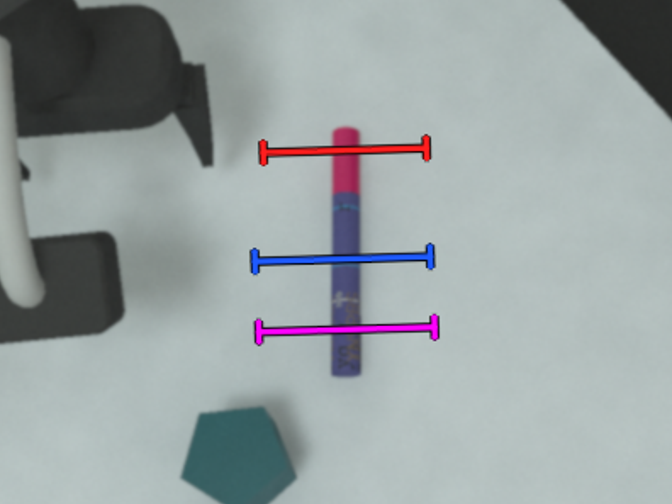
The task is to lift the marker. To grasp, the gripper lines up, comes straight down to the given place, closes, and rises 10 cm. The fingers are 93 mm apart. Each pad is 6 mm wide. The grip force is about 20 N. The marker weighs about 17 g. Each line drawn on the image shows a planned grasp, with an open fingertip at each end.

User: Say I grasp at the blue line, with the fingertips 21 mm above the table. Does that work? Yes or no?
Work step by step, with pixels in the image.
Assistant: Open fingertips: [254, 261] and [430, 256]
Way in: clear.
Between the pads: nothing. They close 4 mm short of it.
Answer: No
